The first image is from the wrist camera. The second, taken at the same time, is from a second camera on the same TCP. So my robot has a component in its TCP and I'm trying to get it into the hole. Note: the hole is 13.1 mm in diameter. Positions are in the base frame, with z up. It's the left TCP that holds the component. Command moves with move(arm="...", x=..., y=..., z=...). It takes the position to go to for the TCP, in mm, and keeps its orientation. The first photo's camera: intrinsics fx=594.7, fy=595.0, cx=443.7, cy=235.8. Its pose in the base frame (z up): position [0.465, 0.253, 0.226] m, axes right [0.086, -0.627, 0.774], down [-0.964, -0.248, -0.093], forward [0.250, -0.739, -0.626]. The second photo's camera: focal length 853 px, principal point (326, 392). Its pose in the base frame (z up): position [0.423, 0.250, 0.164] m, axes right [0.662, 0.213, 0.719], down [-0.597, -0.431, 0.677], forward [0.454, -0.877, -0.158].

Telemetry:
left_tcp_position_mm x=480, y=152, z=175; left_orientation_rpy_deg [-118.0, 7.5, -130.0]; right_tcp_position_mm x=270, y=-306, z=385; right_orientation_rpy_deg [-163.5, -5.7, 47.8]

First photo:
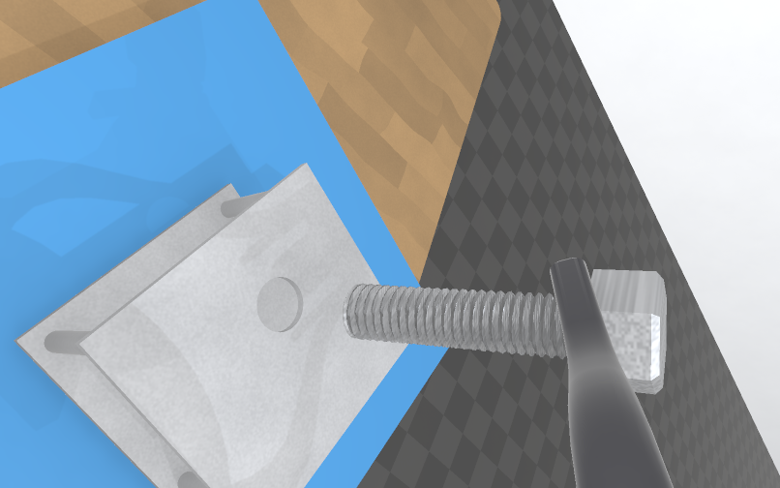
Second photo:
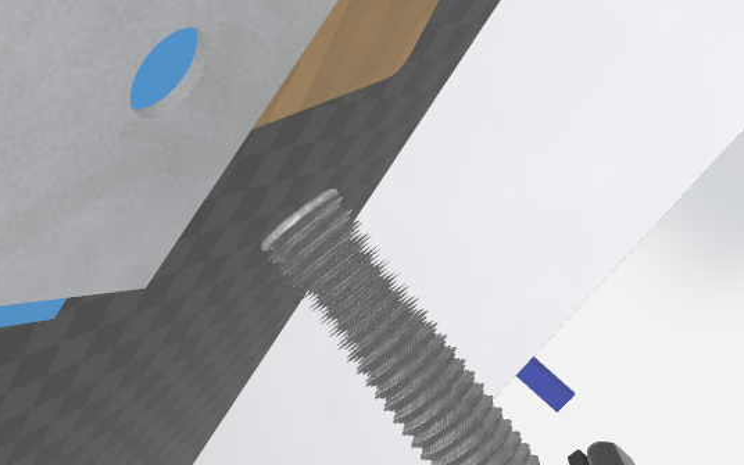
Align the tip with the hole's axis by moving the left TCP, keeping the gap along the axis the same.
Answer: move(arm="left", x=482, y=154, z=175)

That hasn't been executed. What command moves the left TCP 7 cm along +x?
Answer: move(arm="left", x=550, y=152, z=175)
